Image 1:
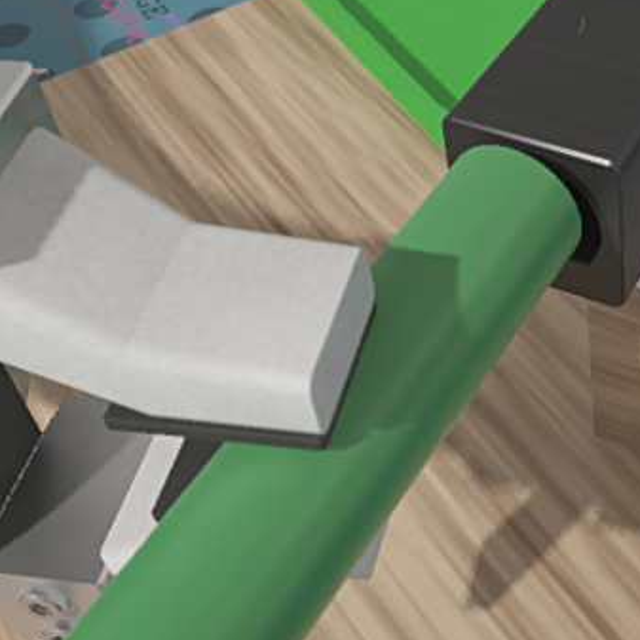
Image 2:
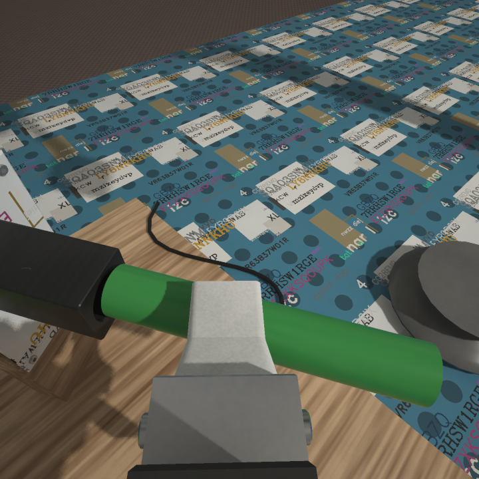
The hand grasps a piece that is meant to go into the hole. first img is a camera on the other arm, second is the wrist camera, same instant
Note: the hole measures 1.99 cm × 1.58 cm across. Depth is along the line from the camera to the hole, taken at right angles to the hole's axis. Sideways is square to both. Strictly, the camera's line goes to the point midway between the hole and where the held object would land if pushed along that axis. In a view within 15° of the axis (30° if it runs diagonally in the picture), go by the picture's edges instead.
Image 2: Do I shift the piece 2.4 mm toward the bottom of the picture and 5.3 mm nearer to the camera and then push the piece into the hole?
No. That move goes the wrong way. Shift the piece 2.4 mm toward the bottom of the picture and 5.3 mm further from the camera. Then slide it straight in.
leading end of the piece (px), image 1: (515, 205)
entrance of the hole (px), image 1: (534, 217)
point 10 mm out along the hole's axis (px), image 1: (499, 263)
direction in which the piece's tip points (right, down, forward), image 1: [0.43, -0.69, 0.58]
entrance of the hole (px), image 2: (110, 294)
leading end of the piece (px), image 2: (117, 289)
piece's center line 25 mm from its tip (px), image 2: (182, 307)
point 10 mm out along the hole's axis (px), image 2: (134, 301)
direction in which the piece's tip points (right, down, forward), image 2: [-0.96, -0.22, 0.16]
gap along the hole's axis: 4.6 mm
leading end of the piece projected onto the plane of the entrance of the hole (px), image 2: (106, 286)
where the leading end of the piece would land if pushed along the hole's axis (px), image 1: (531, 184)

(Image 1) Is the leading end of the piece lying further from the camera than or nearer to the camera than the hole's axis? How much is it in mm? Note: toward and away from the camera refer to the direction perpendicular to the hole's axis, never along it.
nearer, 5.0 mm
